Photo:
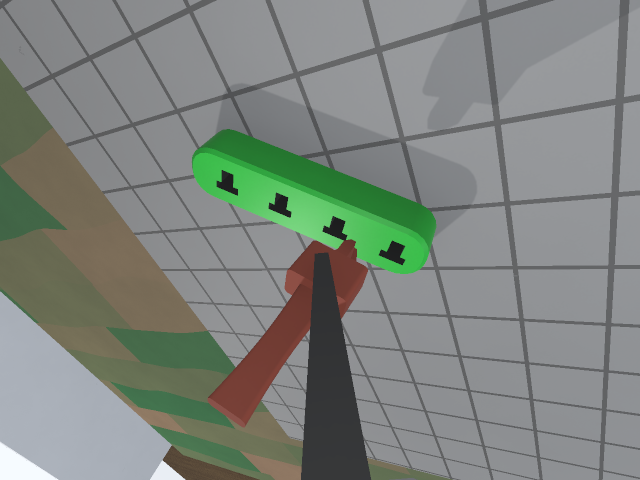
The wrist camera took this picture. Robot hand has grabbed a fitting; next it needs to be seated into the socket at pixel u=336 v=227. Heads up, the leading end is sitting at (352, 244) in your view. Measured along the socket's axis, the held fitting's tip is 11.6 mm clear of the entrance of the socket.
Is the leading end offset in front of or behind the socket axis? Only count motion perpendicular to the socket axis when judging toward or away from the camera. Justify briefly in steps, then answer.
Leading end at (352, 244), socket at (336, 227)
Gap along the axis ≈ 11.6 mm
Pushed straight in, it lands at (361, 225)
Its miss has a component of 13.9 px toward the viewer
Scale that way ≈ 1.84 px/mm
Offset = 13.9 / 1.84 = 7.6 mm
Final answer: in front
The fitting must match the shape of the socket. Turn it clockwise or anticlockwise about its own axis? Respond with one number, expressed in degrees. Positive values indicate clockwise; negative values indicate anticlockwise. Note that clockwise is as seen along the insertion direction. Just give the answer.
2
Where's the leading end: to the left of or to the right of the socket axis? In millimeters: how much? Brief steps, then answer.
Leading end at (352, 244), socket at (336, 227)
Gap along the axis ≈ 11.6 mm
Pushed straight in, it lands at (361, 225)
Its miss has a component of 21.4 px to the right
Scale that way ≈ 2.53 px/mm
Offset = 21.4 / 2.53 = 8.5 mm
Final answer: 8.5 mm right
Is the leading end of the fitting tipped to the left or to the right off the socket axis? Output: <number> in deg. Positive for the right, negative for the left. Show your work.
Leading end at (352, 244)
50 mm back along its center line: (275, 346)
If it were straight, that would be at (296, 357)
The difference has a component of 23.6 px to the left
At about 3.52 px/mm, that's 23.6 / 3.52 = 6.7 mm
Its rear end leans asin(6.7 / 50) = 8° that way, so its leading end points to the right
Final answer: 8
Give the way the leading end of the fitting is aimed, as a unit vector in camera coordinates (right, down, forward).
[0.49, -0.58, 0.65]
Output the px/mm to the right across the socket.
2.5
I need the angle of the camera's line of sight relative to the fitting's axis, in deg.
47
